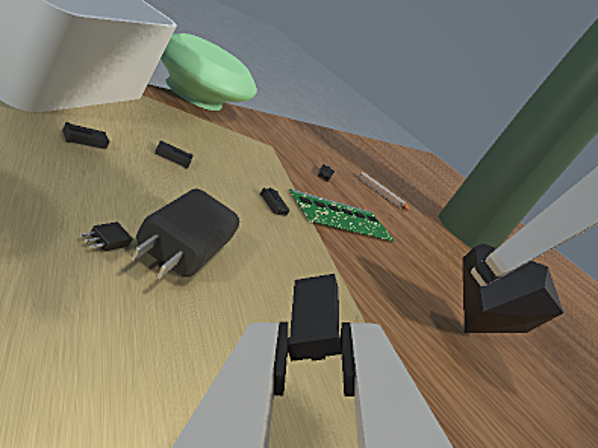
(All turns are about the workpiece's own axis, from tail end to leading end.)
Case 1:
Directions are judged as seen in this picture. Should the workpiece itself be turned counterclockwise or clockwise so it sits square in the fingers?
Clockwise
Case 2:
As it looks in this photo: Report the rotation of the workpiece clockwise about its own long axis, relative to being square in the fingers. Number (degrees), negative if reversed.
-13.2
